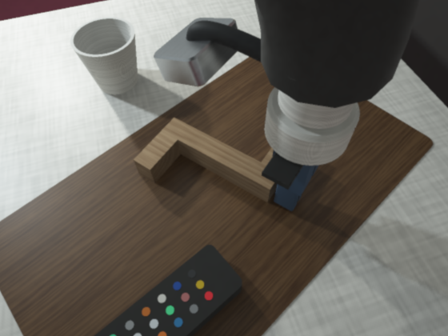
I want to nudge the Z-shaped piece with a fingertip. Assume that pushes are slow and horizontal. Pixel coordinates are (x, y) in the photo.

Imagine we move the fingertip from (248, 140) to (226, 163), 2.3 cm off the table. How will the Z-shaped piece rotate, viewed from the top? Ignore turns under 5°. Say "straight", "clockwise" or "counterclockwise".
clockwise
